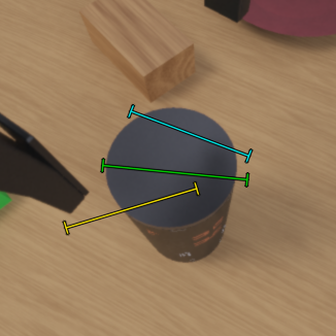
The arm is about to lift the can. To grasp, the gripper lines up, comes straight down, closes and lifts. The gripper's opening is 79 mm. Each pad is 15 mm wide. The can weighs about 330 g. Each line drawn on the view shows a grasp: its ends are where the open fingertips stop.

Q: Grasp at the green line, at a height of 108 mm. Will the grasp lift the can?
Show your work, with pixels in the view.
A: Open fingertips: (102, 165) and (247, 179)
Way in: clear.
The fingers overlap it by 14 mm from their tips.
Width at the pads: 65 mm
Once gripped, the pads press on it head-on.
Weight: about 330 g
Center of mass: (180, 201), 2 mm horizontally from the middle of where it's gripped
The pads can hold that.
Answer: Yes.
